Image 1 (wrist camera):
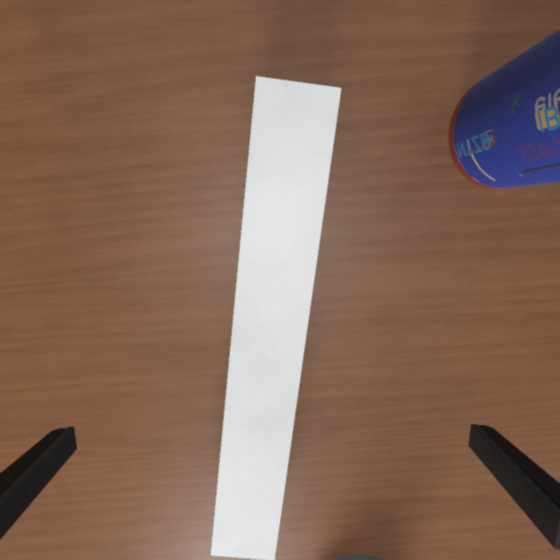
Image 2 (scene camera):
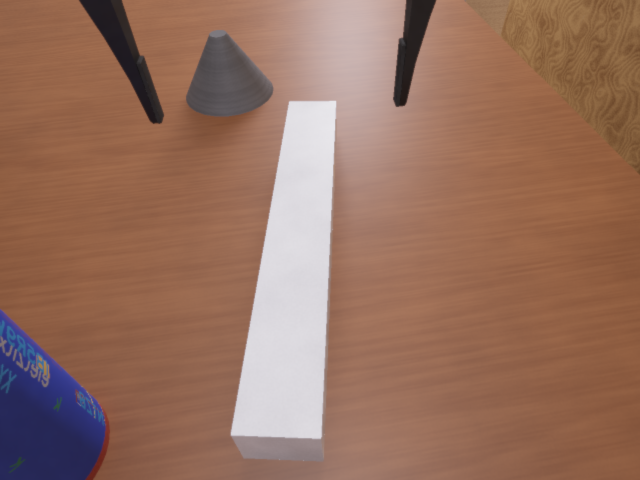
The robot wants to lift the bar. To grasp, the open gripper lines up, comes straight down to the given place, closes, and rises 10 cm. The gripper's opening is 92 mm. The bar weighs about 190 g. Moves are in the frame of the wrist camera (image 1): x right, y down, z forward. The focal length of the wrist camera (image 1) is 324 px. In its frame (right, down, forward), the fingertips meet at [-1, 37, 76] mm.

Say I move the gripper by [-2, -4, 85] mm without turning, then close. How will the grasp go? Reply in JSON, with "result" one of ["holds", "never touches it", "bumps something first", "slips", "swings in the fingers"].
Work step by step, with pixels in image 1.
Open fingertips: [179, 345] and [365, 345]
Their height above the table: 15 mm
Way in: clear.
The fingers overlap it by 13 mm from their tips.
Width at the pads: 33 mm
Once gripped, the pads press on it about 5° from head-on.
Weight: about 190 g
Center of mass: [267, 343], 1 mm horizontally from the middle of where it's gripped
The pads can hold that.
Answer: {"result": "holds"}
